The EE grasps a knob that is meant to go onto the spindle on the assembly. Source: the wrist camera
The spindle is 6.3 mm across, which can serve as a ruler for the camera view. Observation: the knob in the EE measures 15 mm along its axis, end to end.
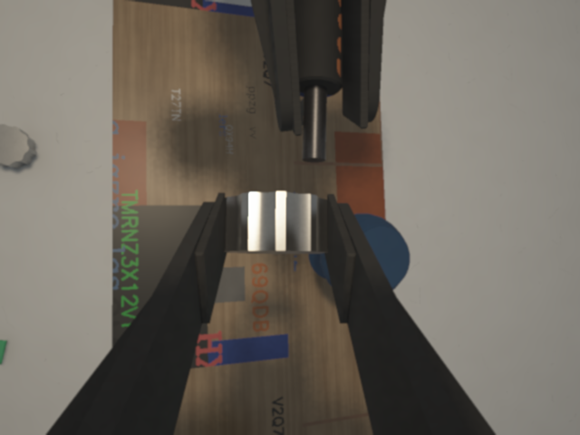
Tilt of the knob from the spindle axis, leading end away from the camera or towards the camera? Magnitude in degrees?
Away, 4°
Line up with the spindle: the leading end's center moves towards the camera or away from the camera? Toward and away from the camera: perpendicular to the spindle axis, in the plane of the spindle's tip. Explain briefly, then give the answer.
Leading end at (276, 201), spindle at (313, 160)
Gap along the axis ≈ 10.9 mm
Pushed straight on, it lands at (277, 164)
Its miss has a component of 5.4 px away from the camera
Scale that way ≈ 0.7 px/mm
Offset = 5.4 / 0.7 = 7.7 mm
=> Towards
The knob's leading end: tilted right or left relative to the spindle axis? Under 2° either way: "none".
none
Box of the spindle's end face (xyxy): [302, 157, 325, 162]
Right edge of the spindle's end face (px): (325, 160)
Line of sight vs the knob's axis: 80°
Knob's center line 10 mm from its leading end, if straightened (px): (275, 236)
